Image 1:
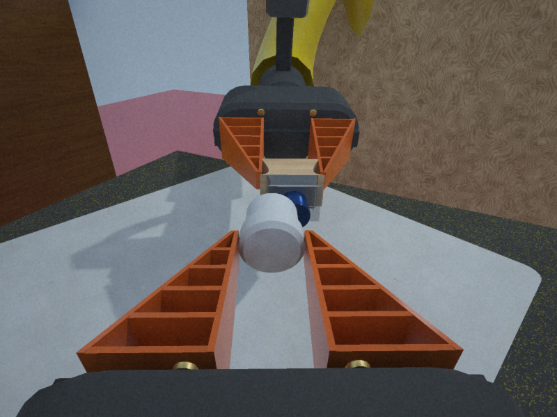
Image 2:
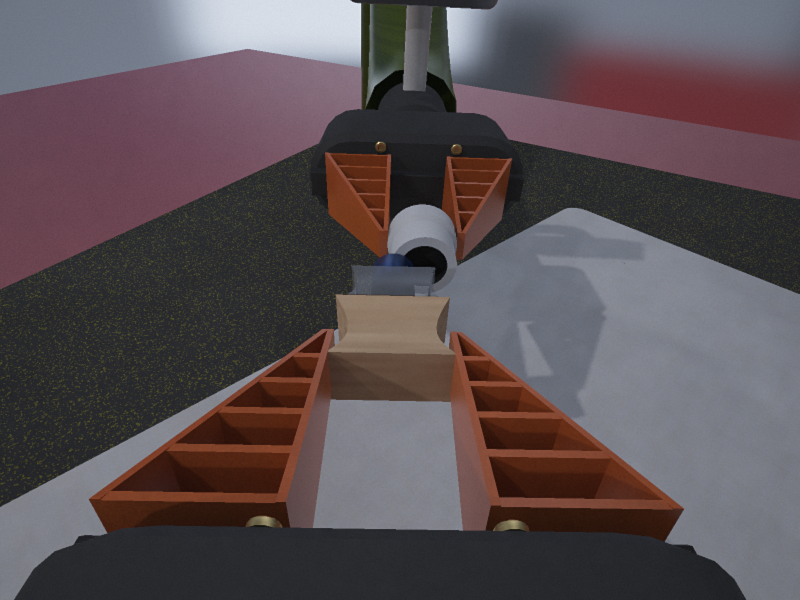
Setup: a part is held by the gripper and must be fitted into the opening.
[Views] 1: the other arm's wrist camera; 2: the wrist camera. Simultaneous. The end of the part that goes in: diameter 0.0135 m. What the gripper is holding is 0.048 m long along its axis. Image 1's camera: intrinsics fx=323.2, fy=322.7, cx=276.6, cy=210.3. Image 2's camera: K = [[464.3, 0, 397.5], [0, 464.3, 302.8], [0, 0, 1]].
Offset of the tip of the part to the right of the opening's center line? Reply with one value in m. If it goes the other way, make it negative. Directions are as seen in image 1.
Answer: 0.010

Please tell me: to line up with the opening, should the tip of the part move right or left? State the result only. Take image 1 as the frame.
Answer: left

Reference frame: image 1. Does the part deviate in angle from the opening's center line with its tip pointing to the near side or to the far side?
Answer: near side

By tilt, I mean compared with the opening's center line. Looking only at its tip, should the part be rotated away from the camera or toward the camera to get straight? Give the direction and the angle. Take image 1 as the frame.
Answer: Away from the camera, 3°

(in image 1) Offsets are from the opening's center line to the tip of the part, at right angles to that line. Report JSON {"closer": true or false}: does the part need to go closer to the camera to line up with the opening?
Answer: {"closer": true}

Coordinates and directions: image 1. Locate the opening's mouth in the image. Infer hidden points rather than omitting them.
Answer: [271, 215]

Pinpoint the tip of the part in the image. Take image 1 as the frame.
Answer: [295, 216]

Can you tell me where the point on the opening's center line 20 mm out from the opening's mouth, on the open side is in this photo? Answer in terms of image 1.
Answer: [271, 192]

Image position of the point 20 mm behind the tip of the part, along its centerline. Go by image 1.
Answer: [292, 195]

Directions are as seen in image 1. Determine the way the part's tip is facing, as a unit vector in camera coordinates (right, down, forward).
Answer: [0.02, 0.49, -0.87]

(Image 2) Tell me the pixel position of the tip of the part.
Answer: [393, 269]

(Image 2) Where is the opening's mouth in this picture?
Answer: [423, 266]

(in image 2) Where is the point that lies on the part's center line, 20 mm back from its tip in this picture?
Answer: [392, 308]

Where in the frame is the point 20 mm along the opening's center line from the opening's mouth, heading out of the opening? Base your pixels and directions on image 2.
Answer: [426, 301]

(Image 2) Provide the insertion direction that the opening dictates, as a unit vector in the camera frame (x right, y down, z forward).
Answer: [0.00, -0.58, 0.82]

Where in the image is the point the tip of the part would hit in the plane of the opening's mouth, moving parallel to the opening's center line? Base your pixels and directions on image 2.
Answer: [393, 269]

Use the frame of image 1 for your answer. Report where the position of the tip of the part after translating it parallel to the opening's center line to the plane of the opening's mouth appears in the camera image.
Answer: [295, 217]

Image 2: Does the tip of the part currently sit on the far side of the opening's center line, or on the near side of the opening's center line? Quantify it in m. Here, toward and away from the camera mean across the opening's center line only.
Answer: far side, 0.001 m

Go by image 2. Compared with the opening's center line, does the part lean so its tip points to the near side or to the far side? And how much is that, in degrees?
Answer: near side, 3 degrees

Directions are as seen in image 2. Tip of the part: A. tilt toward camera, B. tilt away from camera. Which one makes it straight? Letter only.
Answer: B

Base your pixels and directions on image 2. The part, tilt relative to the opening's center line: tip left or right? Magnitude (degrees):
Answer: 0 degrees

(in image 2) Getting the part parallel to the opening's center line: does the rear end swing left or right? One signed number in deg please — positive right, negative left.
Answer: 0
